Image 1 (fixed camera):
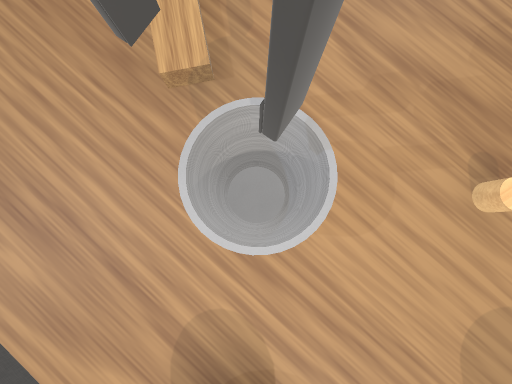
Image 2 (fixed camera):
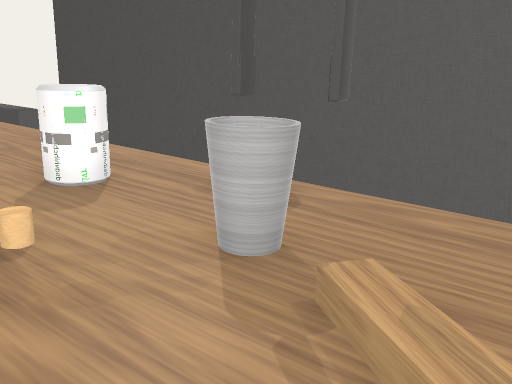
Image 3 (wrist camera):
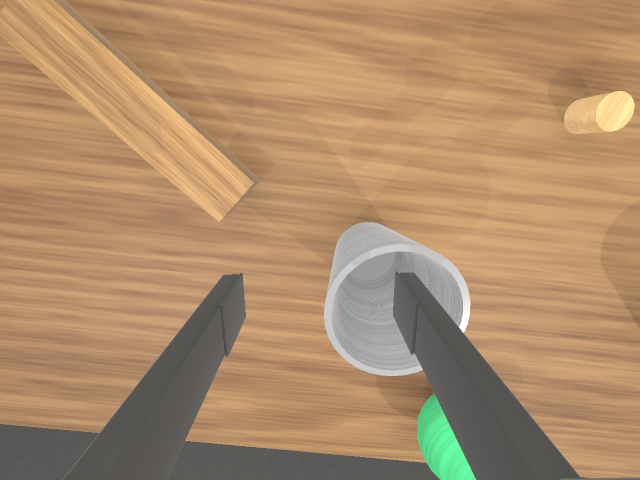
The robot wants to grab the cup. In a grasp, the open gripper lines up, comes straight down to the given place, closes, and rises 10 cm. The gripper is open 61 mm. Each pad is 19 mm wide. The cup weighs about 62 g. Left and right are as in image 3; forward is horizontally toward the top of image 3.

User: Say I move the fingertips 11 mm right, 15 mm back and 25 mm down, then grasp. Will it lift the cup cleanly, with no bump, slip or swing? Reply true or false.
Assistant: true
